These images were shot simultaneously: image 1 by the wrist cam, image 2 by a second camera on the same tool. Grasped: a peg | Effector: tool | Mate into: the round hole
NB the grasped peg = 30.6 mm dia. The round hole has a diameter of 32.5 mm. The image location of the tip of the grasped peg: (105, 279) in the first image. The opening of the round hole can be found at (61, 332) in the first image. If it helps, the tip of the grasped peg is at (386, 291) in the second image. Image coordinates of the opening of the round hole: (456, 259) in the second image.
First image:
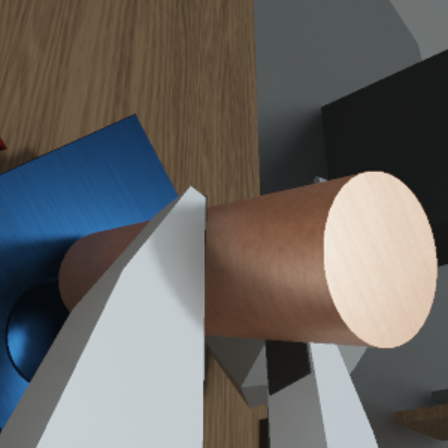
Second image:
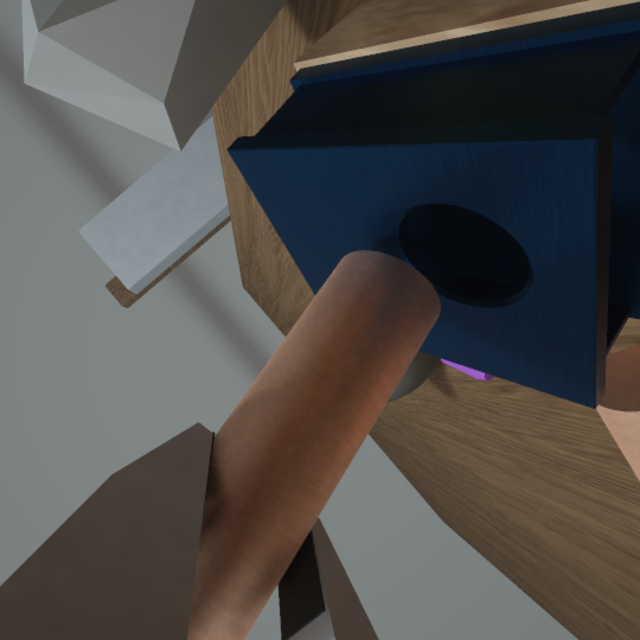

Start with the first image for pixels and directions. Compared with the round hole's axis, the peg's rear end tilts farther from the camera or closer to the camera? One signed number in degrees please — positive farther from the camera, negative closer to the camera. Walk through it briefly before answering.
If it were straight, the peg would be seen about 29° from end-on
It's seen about 25° from end-on
Its rear end leans 29 - 25 = 4° closer to the camera, so its tip points farther from the camera
Answer: -4

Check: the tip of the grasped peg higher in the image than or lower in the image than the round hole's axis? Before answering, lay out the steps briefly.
Tip at (105, 279), round hole at (61, 332)
Gap along the axis ≈ 8.2 mm
Pushed straight in, it lands at (93, 281)
Its miss has a component of 44.9 px up in the image
Scale that way ≈ 3.14 px/mm
Offset = 44.9 / 3.14 = 14.3 mm
Answer: higher

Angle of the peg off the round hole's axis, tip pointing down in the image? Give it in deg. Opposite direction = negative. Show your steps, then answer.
Tip at (105, 279)
50 mm back along its center line: (191, 272)
If it were straight, that would be at (199, 258)
The difference has a component of 13.3 px down in the image
At about 3.93 px/mm, that's 13.3 / 3.93 = 3.4 mm
Its rear end leans asin(3.4 / 50) = 4° that way, so its tip points up in the image
Answer: -4

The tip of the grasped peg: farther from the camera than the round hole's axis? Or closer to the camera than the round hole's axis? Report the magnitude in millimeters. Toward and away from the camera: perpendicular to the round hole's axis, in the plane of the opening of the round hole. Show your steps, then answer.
The first image: tip at (105, 279), round hole at (61, 332)
The second image: tip at (386, 291), round hole at (456, 259)
Let g be the gap along the axis, d the offset away from the first image's camera, and s the offset downward in the first image
s ≈ -14.3 mm
In the first image it looks 13.9 mm out along the axis: 0.41 g + 0.91 d + 0.08 s = 13.9
In the second image it looks 15.9 mm out along the axis: 0.82 g + 0.09 d - 0.56 s = 15.9
Solving: g = 8.2 mm, d = 12.8 mm
Answer: farther, 12.8 mm
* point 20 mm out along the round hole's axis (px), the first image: (91, 329)
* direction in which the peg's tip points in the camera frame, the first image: [-0.61, 0.13, 0.78]
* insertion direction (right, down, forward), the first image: [-0.65, 0.20, 0.73]
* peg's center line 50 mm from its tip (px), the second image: (288, 439)
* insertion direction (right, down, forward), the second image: [0.60, -0.77, 0.21]
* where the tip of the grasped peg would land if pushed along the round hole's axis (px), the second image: (402, 269)

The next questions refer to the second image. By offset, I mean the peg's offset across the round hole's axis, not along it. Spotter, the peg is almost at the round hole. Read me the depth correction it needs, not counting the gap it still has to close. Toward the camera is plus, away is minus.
+16.6 mm

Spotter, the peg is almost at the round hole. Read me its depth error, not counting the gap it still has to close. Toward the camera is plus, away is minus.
-16.6 mm
